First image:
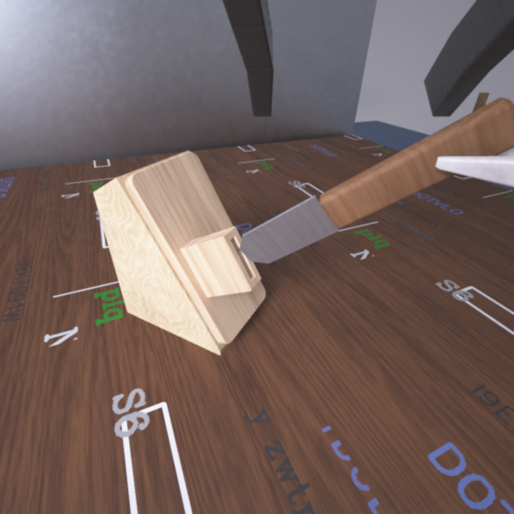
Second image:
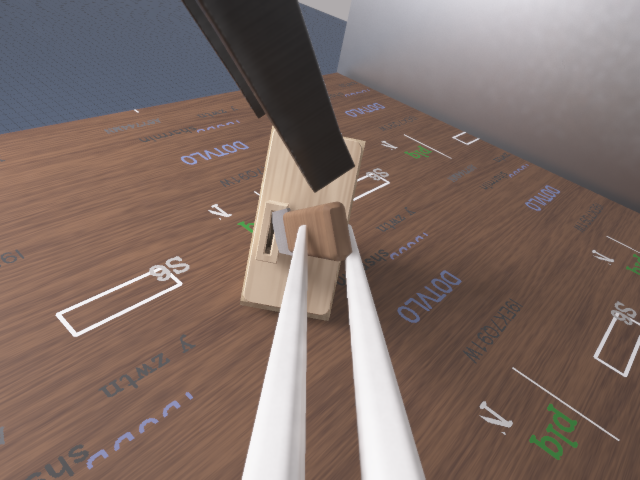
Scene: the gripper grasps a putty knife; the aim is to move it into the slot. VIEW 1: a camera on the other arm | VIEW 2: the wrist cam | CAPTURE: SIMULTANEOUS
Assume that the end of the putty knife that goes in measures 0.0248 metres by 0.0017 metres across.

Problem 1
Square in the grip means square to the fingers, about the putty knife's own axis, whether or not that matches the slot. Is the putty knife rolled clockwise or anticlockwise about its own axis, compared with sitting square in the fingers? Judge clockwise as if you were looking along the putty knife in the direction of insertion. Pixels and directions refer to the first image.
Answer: anticlockwise

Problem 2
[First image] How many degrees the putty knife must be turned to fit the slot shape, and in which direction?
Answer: 20.6° clockwise

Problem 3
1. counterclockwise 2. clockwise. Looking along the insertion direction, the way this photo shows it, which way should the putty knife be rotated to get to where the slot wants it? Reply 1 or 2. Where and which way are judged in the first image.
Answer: 2

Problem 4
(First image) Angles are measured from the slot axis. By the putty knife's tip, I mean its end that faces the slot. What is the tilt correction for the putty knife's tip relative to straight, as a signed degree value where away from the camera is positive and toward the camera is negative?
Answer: +8.0°

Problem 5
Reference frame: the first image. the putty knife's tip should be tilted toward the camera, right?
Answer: no

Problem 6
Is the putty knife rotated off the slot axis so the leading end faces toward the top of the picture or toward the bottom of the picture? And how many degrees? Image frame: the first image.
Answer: down, 11.6 degrees

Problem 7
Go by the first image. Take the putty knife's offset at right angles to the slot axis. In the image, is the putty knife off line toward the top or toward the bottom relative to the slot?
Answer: Toward the top

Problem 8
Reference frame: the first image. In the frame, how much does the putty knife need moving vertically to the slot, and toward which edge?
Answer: 2 mm, toward the bottom edge

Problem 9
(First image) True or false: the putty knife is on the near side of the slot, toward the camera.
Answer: False
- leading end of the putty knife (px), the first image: [245, 255]
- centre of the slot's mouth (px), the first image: [243, 258]
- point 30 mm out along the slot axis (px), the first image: [286, 248]
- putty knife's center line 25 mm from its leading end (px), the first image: [280, 237]
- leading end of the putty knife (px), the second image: [274, 232]
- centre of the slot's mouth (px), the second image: [271, 233]
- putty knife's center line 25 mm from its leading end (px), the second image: [282, 232]
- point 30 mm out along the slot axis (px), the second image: [267, 238]
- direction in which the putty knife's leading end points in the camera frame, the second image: [-0.26, -0.01, 0.97]
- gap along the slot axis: 0.001 m
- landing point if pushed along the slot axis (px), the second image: [275, 232]
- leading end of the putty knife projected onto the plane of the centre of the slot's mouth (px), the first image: [244, 255]

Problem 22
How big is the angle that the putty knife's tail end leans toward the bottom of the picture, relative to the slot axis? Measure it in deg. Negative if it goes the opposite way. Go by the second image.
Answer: -5.6

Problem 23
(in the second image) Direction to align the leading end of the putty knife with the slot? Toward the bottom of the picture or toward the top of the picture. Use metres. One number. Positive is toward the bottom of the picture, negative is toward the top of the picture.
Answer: 0.001
